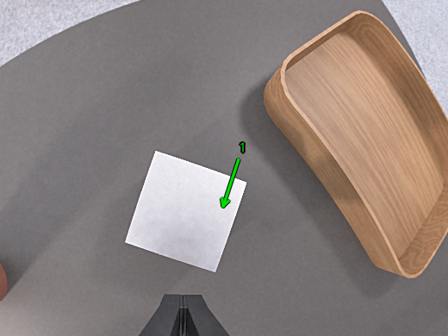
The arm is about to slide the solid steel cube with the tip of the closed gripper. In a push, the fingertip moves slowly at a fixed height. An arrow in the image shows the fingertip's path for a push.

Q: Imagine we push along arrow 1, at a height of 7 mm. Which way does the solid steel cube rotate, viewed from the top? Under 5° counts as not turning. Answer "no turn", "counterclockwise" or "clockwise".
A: clockwise

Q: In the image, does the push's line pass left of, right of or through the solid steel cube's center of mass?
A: Right of it

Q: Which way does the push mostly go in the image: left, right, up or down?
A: down

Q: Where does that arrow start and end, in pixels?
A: From (238, 159) to (223, 206)
